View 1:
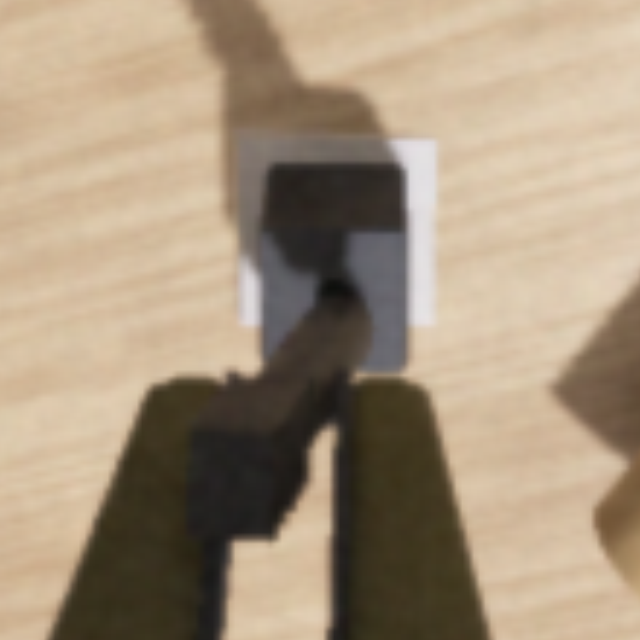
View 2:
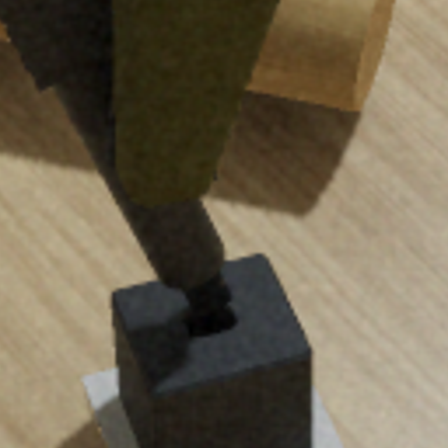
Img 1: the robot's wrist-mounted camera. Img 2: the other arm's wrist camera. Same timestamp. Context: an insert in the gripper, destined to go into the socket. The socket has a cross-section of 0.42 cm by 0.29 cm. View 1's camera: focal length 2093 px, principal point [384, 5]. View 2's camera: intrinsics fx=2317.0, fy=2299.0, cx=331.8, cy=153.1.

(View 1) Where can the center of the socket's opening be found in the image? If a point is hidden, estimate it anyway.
[334, 302]
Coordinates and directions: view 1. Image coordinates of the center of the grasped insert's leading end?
[352, 313]
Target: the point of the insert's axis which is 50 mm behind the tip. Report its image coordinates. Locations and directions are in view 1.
[239, 471]
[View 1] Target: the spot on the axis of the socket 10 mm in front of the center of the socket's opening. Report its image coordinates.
[331, 358]
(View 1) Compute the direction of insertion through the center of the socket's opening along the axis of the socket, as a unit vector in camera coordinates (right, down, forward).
[0.00, -0.34, 0.94]
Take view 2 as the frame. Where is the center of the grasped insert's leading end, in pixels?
[211, 300]
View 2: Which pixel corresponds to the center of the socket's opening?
[210, 320]
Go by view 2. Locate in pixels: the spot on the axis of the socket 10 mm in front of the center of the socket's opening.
[206, 240]
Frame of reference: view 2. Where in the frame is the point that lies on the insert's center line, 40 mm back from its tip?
[71, 36]
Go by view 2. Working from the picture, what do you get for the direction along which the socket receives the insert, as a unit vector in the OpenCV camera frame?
[-0.01, 0.72, 0.69]
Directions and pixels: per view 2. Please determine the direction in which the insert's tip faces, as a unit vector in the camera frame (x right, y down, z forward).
[0.21, 0.54, 0.82]
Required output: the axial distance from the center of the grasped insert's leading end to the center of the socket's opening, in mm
0.7 mm
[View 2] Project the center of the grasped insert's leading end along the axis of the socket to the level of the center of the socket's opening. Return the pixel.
[212, 305]
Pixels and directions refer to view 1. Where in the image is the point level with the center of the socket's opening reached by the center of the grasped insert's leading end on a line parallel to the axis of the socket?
[352, 309]
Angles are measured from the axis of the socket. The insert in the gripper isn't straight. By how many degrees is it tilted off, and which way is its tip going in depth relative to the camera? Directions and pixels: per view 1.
16°, tip away from the camera
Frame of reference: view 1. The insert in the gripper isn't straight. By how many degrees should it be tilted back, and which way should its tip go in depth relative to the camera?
16°, tip toward the camera
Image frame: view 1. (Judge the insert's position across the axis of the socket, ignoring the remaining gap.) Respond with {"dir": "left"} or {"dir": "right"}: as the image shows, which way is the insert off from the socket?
{"dir": "right"}
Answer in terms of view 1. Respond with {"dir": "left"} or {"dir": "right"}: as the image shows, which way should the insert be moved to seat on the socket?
{"dir": "left"}
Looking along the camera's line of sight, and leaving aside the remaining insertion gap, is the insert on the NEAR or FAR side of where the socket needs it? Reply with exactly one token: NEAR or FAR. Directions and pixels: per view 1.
FAR
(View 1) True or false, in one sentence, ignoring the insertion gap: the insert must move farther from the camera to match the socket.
False, it must not move farther from the camera.
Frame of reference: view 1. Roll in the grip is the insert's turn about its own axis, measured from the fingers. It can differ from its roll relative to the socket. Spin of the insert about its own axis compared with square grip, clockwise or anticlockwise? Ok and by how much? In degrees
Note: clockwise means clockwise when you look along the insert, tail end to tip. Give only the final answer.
Clockwise, 1°
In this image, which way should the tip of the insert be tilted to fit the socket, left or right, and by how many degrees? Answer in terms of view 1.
Left, 8 degrees
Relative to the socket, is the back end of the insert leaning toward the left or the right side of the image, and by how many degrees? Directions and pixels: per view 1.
Toward the left side, 8 degrees
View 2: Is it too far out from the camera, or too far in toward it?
Too far out from the camera, 1.7 mm.
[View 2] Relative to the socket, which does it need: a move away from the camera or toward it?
toward
